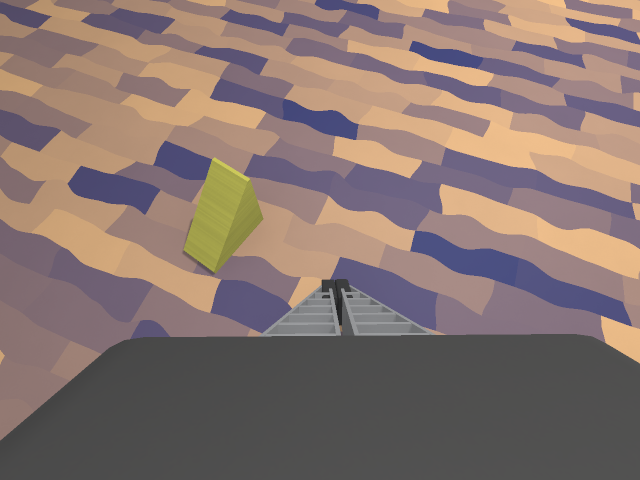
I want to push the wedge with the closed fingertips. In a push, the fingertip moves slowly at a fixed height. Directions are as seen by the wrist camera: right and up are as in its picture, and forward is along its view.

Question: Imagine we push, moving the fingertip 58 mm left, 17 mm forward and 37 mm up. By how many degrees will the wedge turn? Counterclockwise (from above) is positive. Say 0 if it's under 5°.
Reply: 0

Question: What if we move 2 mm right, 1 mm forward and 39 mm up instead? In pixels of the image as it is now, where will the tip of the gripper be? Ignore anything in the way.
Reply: (338, 221)
